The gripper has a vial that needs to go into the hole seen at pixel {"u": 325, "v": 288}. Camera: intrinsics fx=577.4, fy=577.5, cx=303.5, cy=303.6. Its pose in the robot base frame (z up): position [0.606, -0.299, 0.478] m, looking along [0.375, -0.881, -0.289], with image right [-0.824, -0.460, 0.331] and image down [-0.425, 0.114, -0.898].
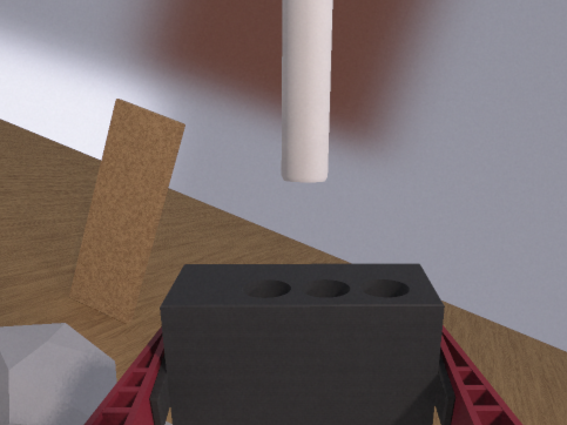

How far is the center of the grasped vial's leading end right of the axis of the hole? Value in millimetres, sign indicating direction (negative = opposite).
-5.0

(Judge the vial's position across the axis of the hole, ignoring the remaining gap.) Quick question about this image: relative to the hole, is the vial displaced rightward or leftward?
It's displaced leftward.

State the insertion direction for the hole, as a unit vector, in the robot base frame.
[-0.25, -0.24, -0.94]

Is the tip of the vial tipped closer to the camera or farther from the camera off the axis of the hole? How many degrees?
6 deg closer

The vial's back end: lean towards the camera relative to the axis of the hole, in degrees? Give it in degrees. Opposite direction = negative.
-6

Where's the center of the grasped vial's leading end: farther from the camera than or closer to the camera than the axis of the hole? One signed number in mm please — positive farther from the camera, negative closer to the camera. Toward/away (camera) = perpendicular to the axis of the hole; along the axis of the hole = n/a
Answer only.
2.6

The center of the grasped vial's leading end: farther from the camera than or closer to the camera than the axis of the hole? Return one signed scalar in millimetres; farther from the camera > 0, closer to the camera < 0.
2.6

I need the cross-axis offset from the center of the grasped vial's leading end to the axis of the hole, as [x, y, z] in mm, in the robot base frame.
[-5.5, 0.0, 1.4]

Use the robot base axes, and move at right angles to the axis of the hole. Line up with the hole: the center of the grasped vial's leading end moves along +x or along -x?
-x
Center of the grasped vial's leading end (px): (304, 180)
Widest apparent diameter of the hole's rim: 49 px
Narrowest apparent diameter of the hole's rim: 18 px
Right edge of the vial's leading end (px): (325, 180)
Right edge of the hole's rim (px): (350, 288)
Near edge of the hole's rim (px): (326, 297)
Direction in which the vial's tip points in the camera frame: [-0.02, 0.96, 0.29]
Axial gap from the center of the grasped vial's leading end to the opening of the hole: 25.0 mm
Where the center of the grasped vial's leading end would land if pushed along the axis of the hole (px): (304, 284)
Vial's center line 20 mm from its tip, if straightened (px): (304, 85)
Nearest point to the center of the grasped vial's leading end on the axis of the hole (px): (327, 182)
